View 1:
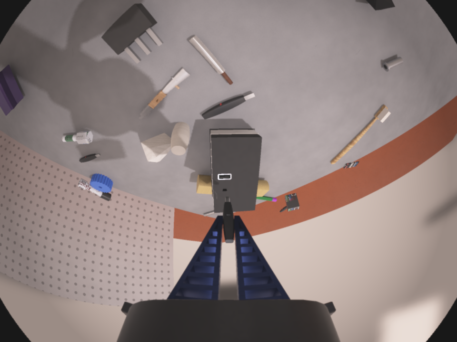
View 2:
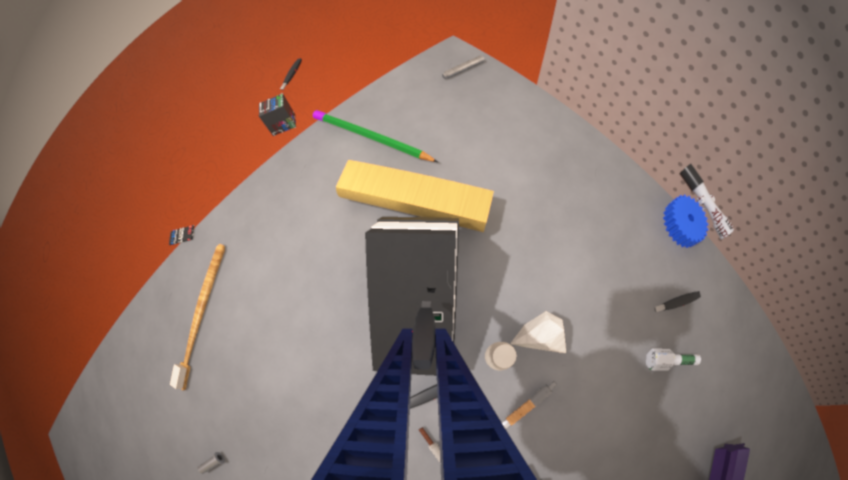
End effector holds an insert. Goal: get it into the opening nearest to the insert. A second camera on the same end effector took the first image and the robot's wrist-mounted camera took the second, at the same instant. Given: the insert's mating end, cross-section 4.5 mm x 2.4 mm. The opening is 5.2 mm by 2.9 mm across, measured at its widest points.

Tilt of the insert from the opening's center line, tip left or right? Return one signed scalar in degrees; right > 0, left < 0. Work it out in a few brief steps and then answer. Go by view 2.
Tip at (426, 303)
50 mm back along its center line: (422, 355)
If it were straight, that would be at (414, 355)
The difference has a component of 8.3 px right
At about 2.75 px/mm, that's 8.3 / 2.75 = 3.0 mm
Its rear end leans asin(3.0 / 50) = 3° that way, so its tip points left
=> -3
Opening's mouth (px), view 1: (224, 189)
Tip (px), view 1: (227, 197)
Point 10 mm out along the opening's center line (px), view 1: (225, 195)
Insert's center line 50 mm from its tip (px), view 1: (229, 235)
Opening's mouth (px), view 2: (431, 290)
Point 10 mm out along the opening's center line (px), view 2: (429, 296)
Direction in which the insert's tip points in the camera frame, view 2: [0.03, -0.20, 0.98]
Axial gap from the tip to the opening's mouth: 16.1 mm
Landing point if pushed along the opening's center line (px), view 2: (428, 292)
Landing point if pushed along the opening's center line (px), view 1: (225, 189)
